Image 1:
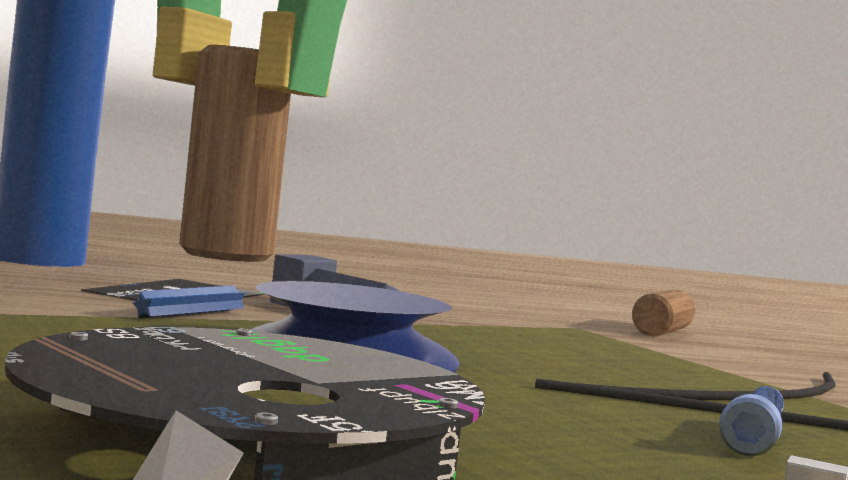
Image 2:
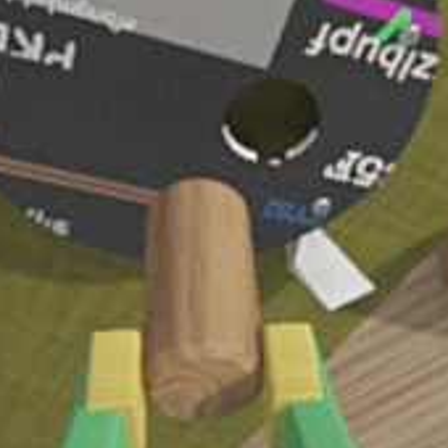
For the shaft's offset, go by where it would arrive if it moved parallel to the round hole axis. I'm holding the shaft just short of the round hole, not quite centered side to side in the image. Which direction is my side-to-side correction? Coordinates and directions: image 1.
Rightward.
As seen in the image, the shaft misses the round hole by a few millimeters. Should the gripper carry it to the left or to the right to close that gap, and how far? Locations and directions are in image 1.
To the right, 18.7 mm
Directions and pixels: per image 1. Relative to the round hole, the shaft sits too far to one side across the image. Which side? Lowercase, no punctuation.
left
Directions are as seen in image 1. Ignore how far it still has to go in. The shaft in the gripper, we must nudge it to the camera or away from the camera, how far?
To the camera, 8.5 mm.
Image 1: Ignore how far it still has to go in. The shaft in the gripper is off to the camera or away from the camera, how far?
Away from the camera, 8.5 mm.
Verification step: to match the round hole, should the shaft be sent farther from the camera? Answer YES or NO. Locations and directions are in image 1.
NO
